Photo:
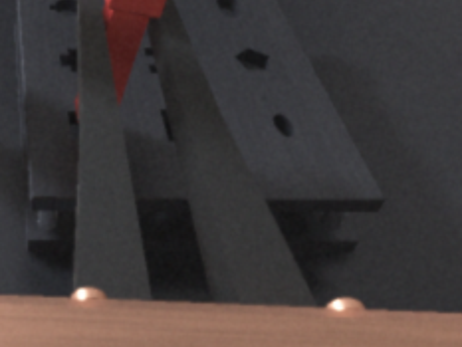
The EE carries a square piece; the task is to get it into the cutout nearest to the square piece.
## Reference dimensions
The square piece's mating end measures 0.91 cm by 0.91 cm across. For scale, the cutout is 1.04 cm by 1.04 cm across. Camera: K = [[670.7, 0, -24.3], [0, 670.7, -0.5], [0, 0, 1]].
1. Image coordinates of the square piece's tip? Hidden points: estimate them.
(92, 116)

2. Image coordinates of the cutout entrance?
(88, 125)

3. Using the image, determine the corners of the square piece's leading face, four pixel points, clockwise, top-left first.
(76, 106), (104, 111), (108, 128), (79, 122)

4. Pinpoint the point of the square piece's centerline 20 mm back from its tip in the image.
(112, 52)

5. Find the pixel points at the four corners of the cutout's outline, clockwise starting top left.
(67, 111), (104, 111), (109, 140), (71, 139)

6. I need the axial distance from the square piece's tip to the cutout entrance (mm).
5.3 mm

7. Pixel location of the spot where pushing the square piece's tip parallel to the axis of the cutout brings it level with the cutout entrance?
(90, 130)

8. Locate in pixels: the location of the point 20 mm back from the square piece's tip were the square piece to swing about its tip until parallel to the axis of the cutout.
(100, 63)

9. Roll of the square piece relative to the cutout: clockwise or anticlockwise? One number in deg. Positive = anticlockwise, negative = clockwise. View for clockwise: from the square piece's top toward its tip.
-3

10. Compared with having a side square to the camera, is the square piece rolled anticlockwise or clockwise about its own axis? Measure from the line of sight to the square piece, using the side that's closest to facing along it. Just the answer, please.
anticlockwise

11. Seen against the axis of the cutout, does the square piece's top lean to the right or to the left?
right

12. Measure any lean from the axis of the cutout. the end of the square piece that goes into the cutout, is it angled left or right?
left

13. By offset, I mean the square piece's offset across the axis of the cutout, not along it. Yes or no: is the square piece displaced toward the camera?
Yes

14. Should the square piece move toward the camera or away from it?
away

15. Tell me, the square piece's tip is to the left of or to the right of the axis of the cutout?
right

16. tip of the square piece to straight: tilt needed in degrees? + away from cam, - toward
+16°

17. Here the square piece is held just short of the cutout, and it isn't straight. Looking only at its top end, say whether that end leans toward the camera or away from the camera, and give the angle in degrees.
Away from the camera, 16°

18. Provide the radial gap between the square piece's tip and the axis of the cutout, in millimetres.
1.8 mm
